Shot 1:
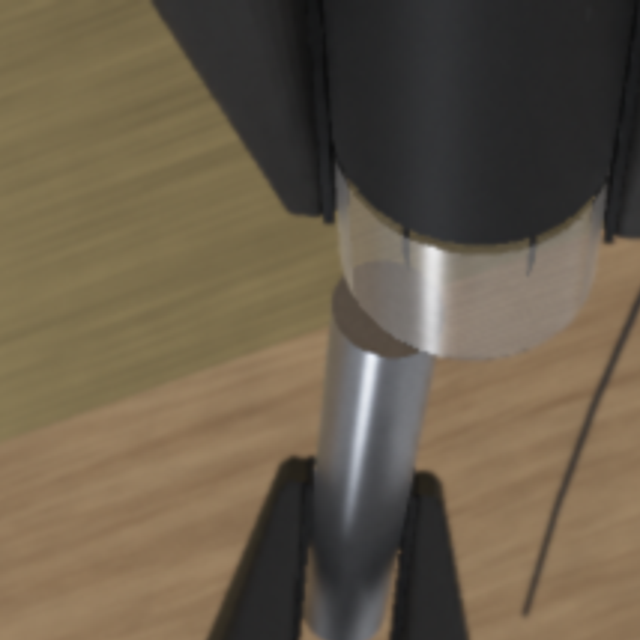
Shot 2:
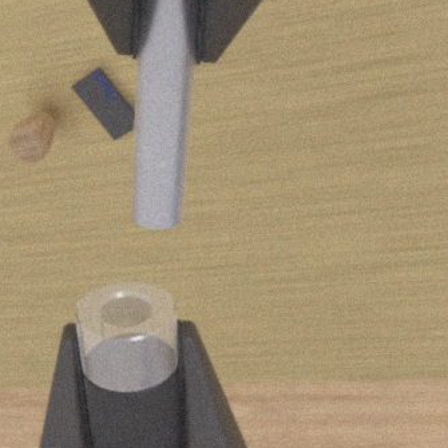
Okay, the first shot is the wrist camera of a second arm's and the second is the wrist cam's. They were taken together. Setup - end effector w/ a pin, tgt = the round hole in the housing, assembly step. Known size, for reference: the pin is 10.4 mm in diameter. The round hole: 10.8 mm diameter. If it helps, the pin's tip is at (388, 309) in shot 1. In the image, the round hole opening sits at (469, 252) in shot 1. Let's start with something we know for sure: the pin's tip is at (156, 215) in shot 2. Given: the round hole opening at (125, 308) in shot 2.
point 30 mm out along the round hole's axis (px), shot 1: (461, 447)
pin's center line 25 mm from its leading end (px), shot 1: (367, 449)
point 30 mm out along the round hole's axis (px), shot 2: (113, 177)
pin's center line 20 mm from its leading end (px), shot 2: (162, 121)
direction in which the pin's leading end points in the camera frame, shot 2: [-0.10, 0.80, 0.59]
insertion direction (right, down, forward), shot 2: [0.00, 0.80, 0.60]
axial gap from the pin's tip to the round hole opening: 18.0 mm
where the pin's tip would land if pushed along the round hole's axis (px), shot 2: (161, 289)
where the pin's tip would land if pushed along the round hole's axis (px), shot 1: (384, 178)
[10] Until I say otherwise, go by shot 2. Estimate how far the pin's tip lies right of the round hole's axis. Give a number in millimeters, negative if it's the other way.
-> 7.7
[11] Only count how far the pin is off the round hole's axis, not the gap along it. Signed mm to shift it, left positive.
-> 7.7 mm
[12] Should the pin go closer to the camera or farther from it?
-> Closer
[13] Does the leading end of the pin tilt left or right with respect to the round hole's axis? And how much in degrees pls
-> 6° left
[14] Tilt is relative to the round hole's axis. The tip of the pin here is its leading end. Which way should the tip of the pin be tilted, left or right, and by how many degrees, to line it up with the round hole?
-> Right, 6 degrees
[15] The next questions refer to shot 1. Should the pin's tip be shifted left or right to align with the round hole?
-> right
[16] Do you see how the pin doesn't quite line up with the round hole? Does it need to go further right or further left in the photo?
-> It needs to go further right.
